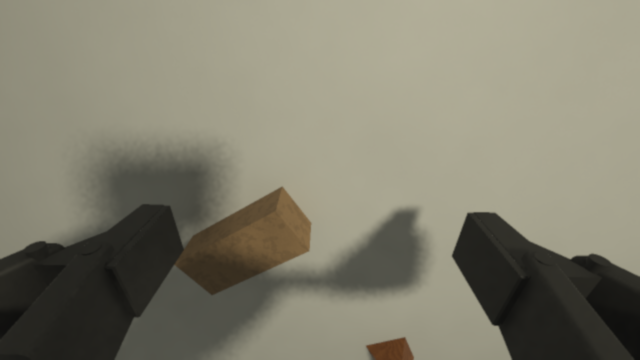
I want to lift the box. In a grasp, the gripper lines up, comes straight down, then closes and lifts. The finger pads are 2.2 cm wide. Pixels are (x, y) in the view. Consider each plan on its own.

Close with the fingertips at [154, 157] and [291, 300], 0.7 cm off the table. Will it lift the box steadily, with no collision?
Yes

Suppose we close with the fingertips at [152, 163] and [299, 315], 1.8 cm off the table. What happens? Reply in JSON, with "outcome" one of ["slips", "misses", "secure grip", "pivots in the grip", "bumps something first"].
{"outcome": "secure grip"}

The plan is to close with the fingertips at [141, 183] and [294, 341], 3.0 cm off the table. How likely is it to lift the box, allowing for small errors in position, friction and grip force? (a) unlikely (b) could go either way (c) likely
a
